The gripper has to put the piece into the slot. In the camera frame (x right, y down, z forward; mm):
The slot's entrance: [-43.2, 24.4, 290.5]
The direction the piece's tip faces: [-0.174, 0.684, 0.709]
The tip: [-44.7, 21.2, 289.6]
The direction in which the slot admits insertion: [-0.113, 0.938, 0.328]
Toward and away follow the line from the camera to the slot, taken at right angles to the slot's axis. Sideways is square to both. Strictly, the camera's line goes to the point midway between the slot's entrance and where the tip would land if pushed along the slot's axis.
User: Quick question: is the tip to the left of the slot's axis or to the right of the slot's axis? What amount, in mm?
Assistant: 1.8 mm left
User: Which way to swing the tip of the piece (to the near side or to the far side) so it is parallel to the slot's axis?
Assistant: Near side
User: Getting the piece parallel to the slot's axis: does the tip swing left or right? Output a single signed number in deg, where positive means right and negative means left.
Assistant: 1
